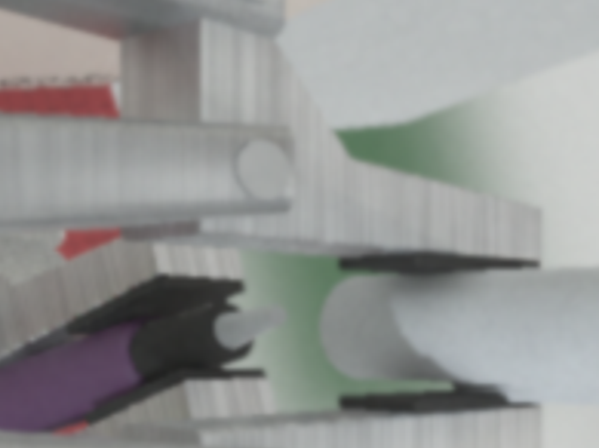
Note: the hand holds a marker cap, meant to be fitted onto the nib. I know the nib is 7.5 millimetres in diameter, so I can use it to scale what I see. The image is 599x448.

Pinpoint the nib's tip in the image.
[278, 314]
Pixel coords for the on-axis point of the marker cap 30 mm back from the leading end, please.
[575, 326]
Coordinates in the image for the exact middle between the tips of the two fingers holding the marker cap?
[501, 332]
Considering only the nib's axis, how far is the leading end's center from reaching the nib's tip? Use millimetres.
6.2 mm
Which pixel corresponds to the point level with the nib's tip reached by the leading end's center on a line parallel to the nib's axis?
[318, 341]
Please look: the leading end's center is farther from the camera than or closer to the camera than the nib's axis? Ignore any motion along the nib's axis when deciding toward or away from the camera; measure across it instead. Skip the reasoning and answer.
farther
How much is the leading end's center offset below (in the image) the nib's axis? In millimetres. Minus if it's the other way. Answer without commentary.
4.0
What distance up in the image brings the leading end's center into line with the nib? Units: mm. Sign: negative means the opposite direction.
4.0
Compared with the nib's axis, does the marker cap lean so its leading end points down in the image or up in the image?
up
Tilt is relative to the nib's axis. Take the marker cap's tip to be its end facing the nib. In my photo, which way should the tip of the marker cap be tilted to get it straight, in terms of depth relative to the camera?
Toward the camera
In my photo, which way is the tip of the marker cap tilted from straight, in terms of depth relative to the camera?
Away from the camera
